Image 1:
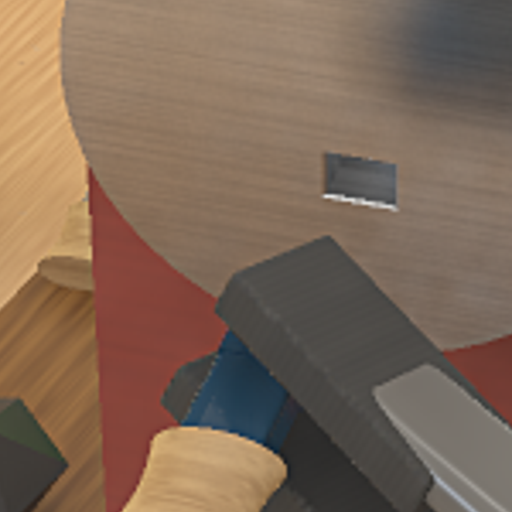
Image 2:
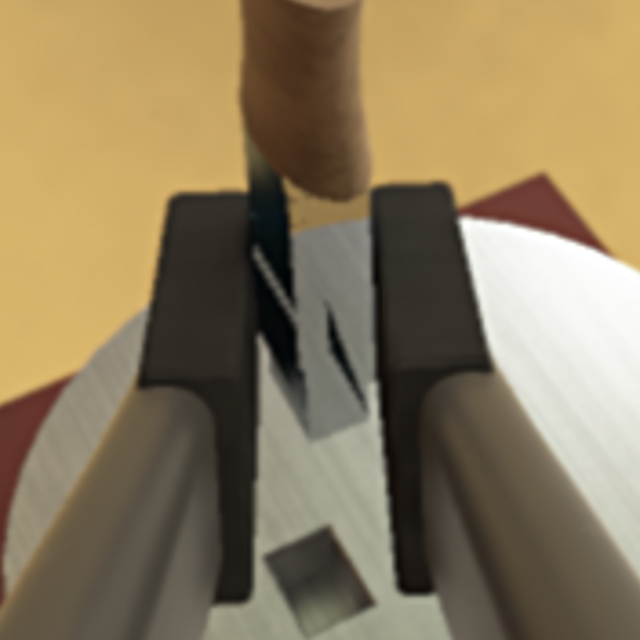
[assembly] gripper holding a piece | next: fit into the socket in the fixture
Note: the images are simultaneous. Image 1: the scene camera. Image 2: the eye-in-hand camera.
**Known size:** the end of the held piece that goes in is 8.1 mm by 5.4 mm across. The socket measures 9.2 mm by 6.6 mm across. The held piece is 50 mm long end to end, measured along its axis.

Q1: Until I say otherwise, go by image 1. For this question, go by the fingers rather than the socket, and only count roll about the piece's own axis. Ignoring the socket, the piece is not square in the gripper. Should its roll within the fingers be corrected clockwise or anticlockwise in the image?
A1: Clockwise

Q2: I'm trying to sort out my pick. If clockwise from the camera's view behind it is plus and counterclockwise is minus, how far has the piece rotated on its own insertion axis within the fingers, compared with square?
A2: -23°

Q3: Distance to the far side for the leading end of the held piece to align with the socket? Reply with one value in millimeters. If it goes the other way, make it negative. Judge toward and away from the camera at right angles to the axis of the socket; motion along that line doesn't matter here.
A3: 2.2

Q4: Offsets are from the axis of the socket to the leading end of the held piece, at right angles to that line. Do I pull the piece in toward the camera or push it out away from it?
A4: Push it out away from the camera, 2.2 mm.

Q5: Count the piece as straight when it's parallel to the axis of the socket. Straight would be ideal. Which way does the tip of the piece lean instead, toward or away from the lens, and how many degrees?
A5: Away from the lens, 2°

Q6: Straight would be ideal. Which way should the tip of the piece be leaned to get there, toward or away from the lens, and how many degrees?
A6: Toward the lens, 2°
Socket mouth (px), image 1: (360, 180)
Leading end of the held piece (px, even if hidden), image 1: (301, 299)
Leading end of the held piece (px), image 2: (319, 398)
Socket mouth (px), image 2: (318, 580)
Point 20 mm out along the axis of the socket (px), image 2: (300, 455)
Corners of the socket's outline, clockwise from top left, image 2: (265, 557), (328, 527), (372, 603), (308, 634)
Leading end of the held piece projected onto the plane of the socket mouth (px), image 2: (342, 577)
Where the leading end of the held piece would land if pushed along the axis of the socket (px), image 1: (366, 168)
